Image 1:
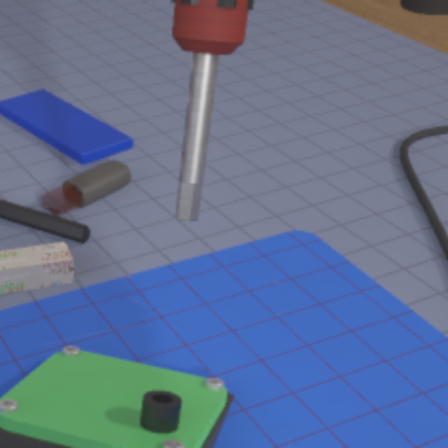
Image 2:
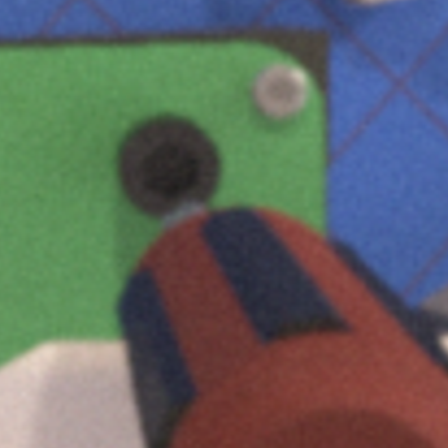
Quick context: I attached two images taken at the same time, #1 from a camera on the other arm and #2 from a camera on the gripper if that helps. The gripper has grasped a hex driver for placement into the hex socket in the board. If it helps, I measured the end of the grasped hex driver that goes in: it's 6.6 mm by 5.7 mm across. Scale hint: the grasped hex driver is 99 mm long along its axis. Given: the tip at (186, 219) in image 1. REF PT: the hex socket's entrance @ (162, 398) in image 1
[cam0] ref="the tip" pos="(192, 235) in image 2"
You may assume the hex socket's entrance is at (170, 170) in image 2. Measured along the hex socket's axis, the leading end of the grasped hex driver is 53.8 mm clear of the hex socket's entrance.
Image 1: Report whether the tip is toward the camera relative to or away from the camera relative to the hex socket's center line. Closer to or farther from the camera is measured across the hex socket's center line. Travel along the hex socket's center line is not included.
Away
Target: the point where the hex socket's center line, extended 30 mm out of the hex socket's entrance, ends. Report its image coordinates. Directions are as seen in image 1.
(174, 304)
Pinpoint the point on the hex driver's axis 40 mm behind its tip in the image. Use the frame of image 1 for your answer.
(205, 55)
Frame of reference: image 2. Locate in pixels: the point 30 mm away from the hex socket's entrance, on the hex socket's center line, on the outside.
(189, 203)
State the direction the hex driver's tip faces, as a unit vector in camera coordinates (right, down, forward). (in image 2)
[0.08, -0.19, 0.98]
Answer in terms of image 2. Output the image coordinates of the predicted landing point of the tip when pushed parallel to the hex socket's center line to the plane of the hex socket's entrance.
(158, 170)
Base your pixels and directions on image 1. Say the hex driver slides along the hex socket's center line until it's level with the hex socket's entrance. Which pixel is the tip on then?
(163, 396)
